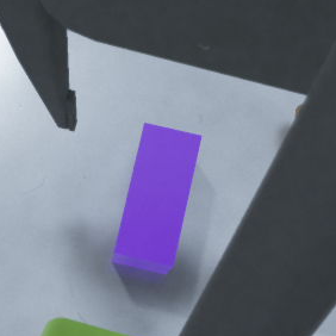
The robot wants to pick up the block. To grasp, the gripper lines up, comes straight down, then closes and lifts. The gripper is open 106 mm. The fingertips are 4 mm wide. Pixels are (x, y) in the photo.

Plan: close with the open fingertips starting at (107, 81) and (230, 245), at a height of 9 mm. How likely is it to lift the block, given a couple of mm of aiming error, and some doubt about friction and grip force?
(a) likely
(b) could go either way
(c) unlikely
c
